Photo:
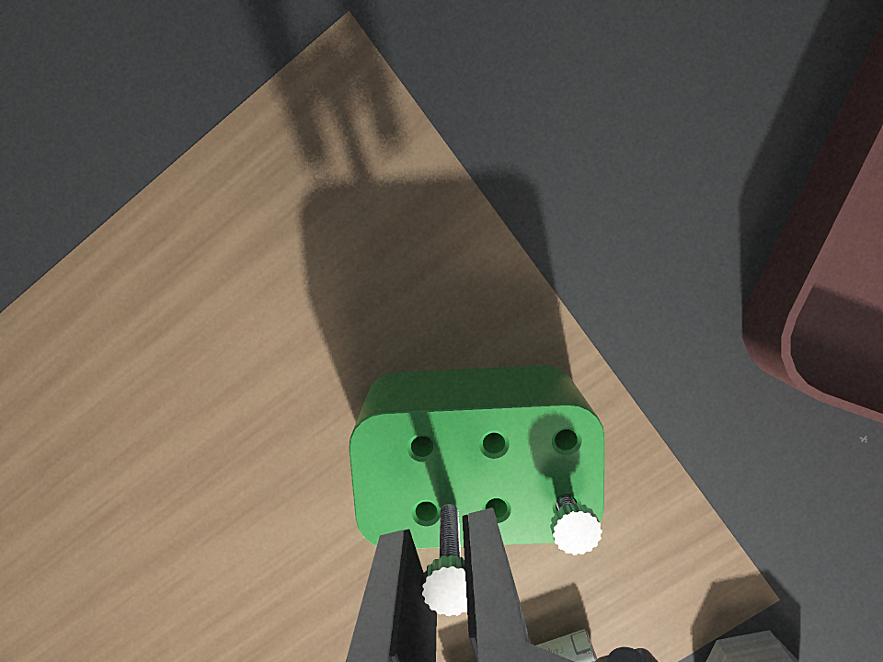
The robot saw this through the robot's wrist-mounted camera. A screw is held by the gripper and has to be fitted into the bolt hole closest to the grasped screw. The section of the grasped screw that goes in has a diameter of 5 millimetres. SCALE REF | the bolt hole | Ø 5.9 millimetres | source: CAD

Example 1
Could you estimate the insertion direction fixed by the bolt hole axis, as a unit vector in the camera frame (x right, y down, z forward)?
[0.01, -0.22, 0.98]
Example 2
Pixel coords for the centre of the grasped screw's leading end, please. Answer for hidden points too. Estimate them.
[449, 511]
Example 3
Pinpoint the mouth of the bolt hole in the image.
[426, 513]
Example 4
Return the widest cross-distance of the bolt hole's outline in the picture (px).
22 px
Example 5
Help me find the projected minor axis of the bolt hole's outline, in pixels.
20 px
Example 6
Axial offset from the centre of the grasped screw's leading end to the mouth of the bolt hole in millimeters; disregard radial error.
1.1 mm
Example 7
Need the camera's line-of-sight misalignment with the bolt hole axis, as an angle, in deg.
30 deg
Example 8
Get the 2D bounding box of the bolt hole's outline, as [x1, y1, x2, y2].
[415, 503, 437, 523]
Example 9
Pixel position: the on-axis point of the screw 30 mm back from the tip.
[450, 585]
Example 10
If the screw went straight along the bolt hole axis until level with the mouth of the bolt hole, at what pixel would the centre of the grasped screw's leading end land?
[449, 509]
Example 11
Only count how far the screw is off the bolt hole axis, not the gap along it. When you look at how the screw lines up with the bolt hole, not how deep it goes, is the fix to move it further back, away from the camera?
Yes
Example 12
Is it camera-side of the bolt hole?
Yes.
